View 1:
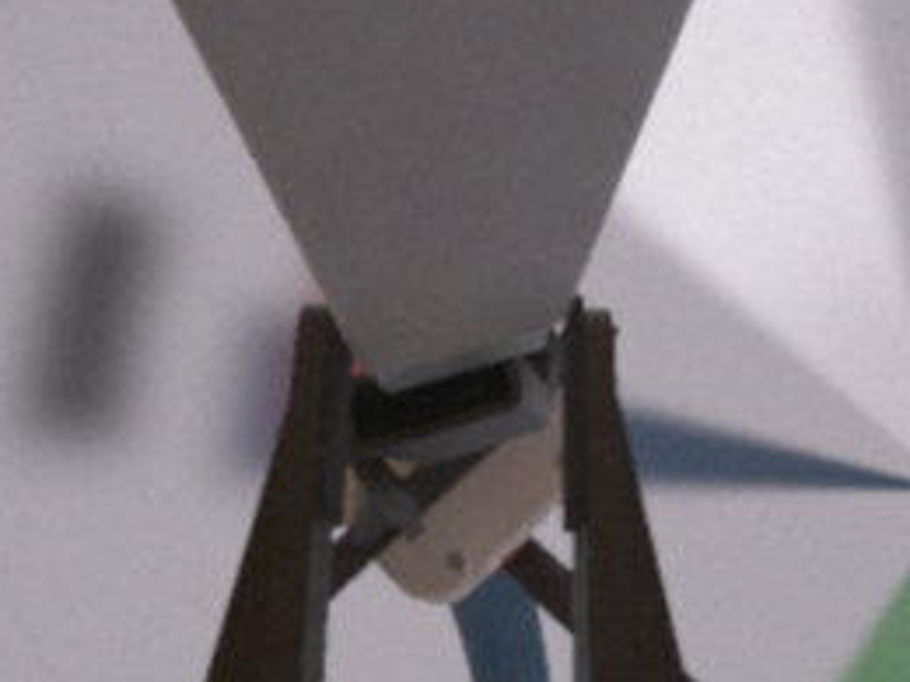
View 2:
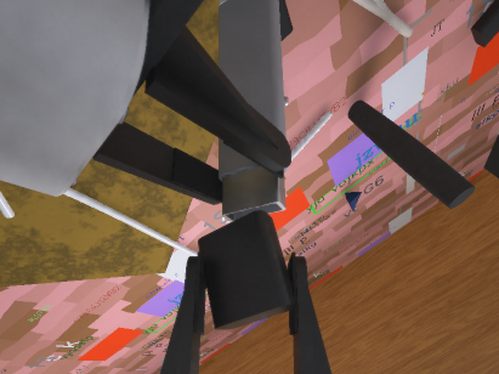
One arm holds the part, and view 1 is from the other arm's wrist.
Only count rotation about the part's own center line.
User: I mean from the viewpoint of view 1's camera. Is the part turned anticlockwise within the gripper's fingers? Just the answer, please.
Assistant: No

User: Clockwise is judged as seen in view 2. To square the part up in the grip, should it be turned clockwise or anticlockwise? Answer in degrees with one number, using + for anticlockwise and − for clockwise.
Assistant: -28.5

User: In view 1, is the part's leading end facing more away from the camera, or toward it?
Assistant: Toward
